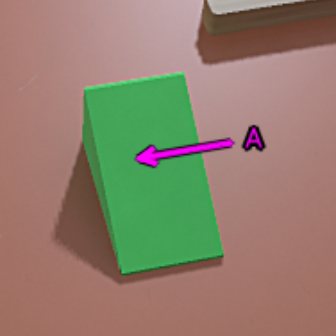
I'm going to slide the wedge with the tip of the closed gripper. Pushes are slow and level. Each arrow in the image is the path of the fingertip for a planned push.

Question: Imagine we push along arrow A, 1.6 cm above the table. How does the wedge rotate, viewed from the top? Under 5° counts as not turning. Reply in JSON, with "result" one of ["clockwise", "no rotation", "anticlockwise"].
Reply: {"result": "no rotation"}
